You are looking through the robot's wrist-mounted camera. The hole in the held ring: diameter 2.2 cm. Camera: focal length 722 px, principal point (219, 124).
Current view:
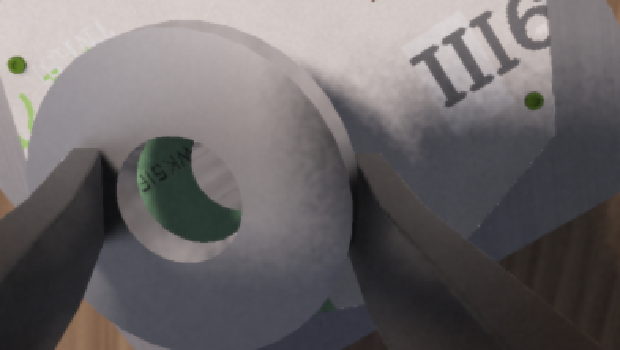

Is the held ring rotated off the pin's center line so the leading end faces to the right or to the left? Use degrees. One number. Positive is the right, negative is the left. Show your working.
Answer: Leading end at (195, 183)
10 mm back along its center line: (172, 205)
If it were straight, that would be at (192, 207)
The difference has a component of 19.5 px to the left
At about 6.28 px/mm, that's 19.5 / 6.28 = 3.1 mm
Its tail end leans asin(3.1 / 10) = 18° that way, so its leading end points to the right
Final answer: 18
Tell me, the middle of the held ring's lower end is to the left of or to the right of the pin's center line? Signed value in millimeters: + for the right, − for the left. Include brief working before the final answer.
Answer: Leading end at (195, 183), pin at (244, 161)
Gap along the axis ≈ 10.2 mm
Pushed straight on, it lands at (197, 163)
Its miss has a component of 47.1 px to the left
Scale that way ≈ 5.39 px/mm
Offset = 47.1 / 5.39 = 8.7 mm
Final answer: -8.7
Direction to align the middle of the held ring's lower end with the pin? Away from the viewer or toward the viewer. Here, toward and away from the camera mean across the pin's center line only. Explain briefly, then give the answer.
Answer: Leading end at (195, 183), pin at (244, 161)
Gap along the axis ≈ 10.2 mm
Pushed straight on, it lands at (197, 163)
Its miss has a component of 3.7 px away from the viewer
Scale that way ≈ 5.06 px/mm
Offset = 3.7 / 5.06 = 0.7 mm
Final answer: Toward
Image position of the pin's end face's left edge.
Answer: (191, 159)
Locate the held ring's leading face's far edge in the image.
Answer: (191, 326)
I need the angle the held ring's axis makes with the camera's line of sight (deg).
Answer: 29°
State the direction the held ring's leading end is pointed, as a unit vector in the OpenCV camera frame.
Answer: [0.32, -0.27, 0.91]
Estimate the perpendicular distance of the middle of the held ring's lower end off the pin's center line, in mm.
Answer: 8.8 mm
